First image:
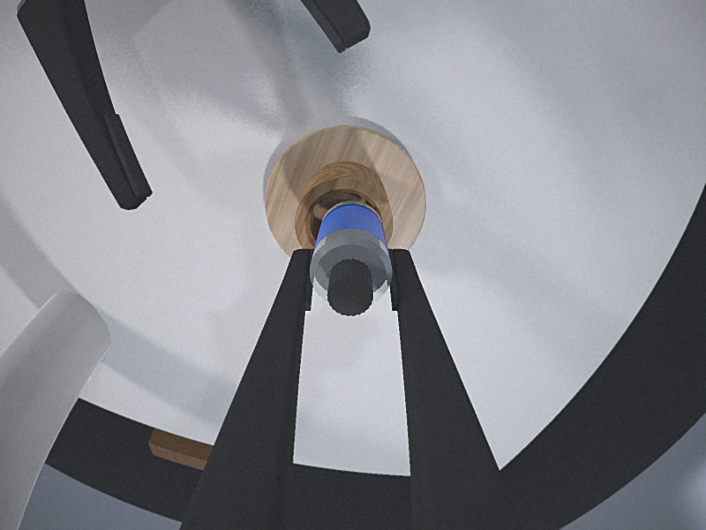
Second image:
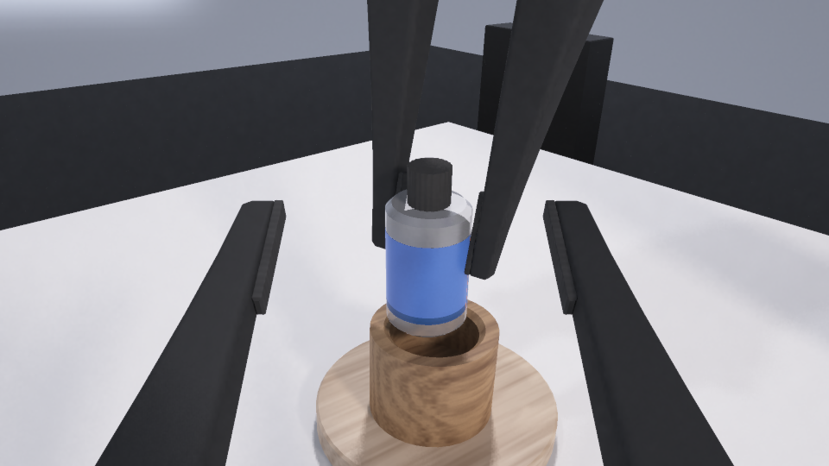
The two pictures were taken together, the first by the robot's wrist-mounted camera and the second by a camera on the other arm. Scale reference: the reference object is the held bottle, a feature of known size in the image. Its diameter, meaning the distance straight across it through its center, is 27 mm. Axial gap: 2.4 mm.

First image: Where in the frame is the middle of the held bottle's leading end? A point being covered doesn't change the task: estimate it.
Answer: [351, 229]

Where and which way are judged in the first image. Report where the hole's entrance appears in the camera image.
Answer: [343, 226]

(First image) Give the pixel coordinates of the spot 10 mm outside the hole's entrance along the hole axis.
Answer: [343, 235]

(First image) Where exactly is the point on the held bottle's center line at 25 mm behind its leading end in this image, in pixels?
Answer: [351, 253]

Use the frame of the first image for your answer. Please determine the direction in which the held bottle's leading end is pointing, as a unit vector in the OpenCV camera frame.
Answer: [0.01, -0.45, 0.89]

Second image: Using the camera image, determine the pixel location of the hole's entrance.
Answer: [434, 326]

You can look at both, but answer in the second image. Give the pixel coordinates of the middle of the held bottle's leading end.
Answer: [426, 316]

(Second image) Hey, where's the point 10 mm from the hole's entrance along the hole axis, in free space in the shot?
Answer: [436, 301]

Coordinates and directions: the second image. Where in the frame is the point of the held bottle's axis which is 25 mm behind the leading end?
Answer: [427, 252]

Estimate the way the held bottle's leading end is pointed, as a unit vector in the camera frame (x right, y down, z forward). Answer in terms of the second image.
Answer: [-0.01, 0.88, 0.48]

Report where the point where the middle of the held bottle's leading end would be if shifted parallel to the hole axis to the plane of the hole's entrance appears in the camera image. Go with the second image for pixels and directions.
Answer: [426, 322]

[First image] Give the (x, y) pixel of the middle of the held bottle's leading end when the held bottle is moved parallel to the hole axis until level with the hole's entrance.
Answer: [351, 227]

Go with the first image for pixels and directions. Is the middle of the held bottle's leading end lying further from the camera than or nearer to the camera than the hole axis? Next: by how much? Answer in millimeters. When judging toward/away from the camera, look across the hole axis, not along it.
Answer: 0.4 mm further

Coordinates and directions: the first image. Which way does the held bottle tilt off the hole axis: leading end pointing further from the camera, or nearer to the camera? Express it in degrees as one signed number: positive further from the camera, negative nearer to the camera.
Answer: 3

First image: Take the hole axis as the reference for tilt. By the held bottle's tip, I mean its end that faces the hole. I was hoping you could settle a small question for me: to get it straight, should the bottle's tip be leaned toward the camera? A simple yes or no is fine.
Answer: Yes

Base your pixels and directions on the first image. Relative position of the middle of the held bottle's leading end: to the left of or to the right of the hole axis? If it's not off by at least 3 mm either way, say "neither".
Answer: Right

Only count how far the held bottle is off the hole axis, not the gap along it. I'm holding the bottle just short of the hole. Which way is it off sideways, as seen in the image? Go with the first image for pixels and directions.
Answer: Right.
